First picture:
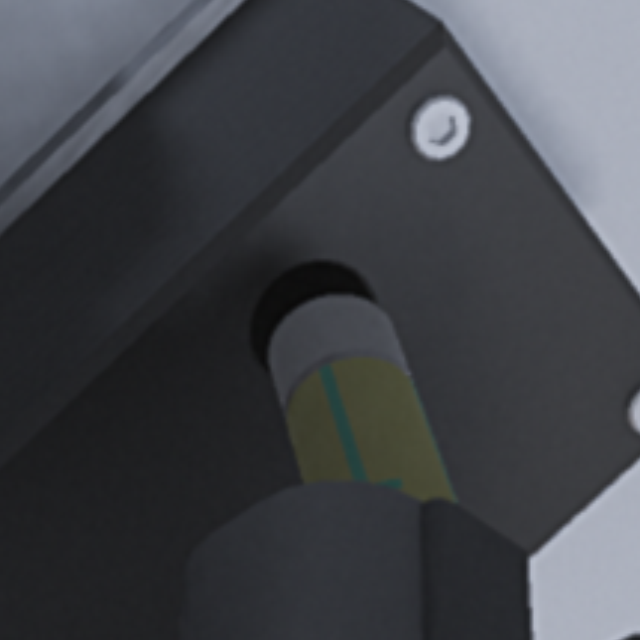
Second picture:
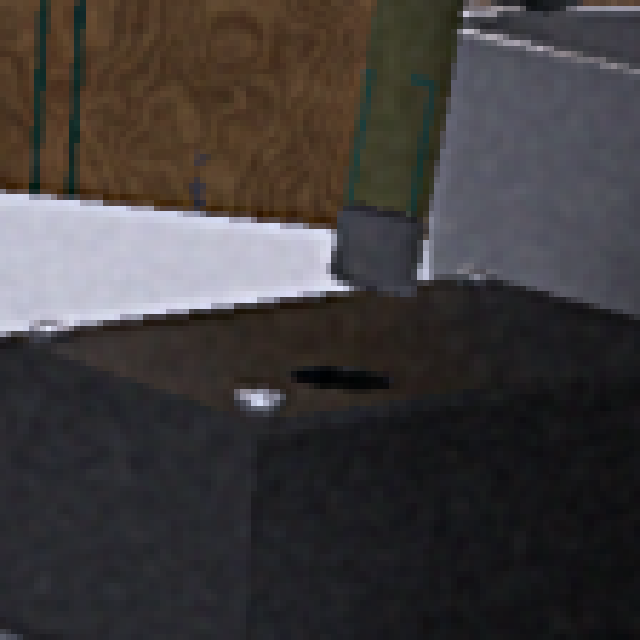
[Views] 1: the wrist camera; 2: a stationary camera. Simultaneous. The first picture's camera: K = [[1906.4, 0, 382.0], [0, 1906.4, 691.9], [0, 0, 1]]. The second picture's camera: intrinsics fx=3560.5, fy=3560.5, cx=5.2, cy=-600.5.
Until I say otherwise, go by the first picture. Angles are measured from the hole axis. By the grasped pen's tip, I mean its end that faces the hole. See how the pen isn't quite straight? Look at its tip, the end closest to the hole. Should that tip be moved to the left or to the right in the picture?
Left

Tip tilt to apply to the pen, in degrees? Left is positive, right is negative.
+9°

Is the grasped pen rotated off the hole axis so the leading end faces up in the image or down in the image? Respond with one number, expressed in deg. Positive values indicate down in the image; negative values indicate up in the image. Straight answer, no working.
-12

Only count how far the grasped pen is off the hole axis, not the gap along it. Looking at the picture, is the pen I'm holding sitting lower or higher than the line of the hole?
higher

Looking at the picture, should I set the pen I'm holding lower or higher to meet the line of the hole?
lower
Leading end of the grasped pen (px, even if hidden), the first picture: x=330, y=342
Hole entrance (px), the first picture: x=314, y=326
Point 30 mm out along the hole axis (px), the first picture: x=457, y=484
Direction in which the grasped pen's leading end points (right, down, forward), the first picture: [-0.21, -0.71, 0.67]
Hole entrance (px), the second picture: x=341, y=378
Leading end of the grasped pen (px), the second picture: x=371, y=290
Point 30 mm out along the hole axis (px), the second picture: x=354, y=107
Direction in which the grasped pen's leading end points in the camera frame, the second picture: [-0.20, 0.95, -0.25]
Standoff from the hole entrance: 10.5 mm
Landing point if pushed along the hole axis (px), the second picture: x=366, y=386
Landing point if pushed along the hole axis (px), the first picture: x=285, y=293
